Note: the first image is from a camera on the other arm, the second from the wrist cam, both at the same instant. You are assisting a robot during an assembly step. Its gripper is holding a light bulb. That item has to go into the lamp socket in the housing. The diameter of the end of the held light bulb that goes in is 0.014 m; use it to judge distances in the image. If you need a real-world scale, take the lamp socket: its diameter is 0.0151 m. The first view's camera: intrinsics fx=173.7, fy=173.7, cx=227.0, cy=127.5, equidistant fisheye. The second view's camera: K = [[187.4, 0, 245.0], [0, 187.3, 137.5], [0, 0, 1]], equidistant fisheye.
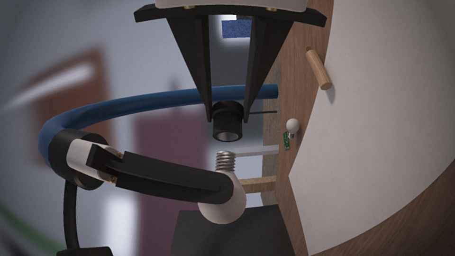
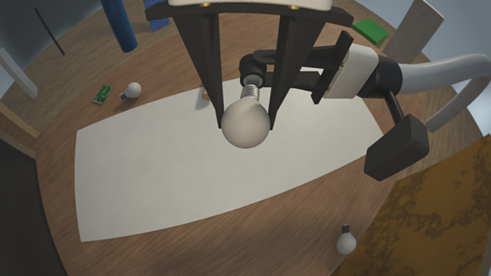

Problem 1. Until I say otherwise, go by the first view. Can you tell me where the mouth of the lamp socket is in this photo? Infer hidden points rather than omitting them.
(227, 136)
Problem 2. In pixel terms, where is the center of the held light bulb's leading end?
(226, 152)
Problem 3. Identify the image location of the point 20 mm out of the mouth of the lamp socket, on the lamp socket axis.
(227, 164)
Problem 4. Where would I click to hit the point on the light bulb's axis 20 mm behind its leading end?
(223, 181)
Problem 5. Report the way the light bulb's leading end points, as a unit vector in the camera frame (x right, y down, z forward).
[0.08, -0.93, 0.35]
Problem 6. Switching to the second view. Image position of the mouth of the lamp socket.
(252, 81)
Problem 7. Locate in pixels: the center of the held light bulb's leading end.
(250, 91)
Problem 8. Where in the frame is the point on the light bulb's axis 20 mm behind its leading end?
(247, 110)
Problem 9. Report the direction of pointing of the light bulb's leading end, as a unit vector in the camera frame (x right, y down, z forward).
[0.12, -0.82, 0.56]
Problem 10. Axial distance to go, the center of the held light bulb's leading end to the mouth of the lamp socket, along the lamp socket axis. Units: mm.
11.4 mm
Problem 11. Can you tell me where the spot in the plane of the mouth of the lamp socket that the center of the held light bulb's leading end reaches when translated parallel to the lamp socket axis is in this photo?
(250, 80)
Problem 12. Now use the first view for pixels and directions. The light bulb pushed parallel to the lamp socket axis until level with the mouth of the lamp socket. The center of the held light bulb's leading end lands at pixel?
(226, 137)
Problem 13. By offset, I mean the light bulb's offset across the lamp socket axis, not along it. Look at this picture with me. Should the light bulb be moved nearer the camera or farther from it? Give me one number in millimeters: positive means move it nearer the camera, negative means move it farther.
+1.6 mm
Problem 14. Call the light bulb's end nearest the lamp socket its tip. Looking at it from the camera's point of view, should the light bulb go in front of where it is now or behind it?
front
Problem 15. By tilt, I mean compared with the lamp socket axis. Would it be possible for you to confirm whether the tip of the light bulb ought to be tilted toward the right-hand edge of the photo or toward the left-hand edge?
It ought to be tilted toward the left-hand edge.
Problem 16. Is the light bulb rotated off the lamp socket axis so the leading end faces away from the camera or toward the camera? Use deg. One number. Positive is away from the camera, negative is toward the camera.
-6
